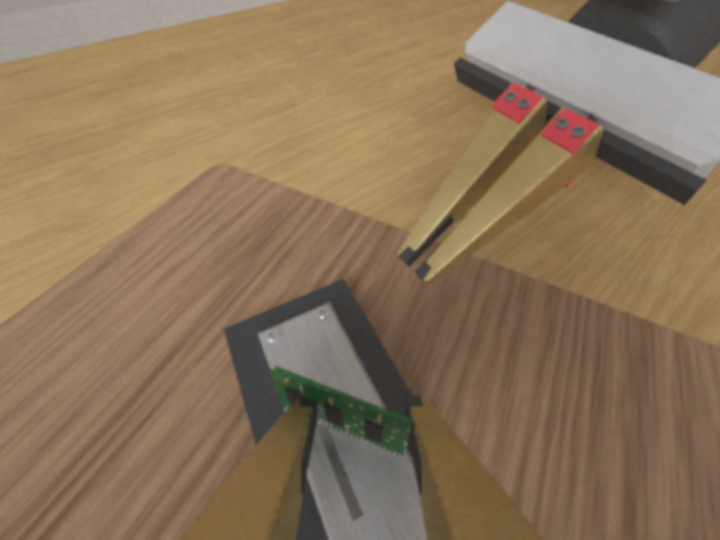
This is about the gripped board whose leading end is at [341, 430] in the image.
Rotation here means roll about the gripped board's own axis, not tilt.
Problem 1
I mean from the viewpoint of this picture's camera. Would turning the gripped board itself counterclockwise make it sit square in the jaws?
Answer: yes
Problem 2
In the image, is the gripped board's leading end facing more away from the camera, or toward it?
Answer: away
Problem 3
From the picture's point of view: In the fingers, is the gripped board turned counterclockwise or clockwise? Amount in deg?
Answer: clockwise, 21 deg
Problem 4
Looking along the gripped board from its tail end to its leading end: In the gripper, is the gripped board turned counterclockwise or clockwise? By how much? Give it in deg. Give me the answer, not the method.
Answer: clockwise, 21 deg
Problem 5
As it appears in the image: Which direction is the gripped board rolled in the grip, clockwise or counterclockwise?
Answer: clockwise
